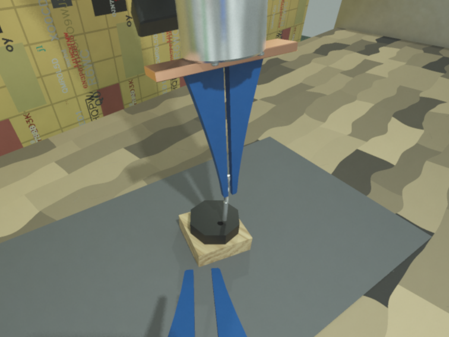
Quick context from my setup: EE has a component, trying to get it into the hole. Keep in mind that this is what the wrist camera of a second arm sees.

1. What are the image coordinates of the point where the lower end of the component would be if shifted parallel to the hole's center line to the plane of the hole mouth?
(224, 221)
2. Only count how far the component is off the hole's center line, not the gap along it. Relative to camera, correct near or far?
Near
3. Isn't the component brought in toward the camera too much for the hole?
No
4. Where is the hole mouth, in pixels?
(220, 223)
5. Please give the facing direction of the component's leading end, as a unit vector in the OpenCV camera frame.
[-0.01, 0.77, 0.64]
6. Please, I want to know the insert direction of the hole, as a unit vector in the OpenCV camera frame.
[0.00, 0.70, 0.71]
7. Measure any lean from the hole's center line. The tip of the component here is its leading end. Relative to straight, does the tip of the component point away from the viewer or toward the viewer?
toward
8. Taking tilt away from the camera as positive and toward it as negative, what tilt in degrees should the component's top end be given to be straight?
-5°
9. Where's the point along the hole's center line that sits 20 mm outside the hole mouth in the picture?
(221, 209)
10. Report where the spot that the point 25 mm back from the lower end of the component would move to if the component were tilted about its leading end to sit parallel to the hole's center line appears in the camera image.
(225, 202)
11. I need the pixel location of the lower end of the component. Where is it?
(224, 220)
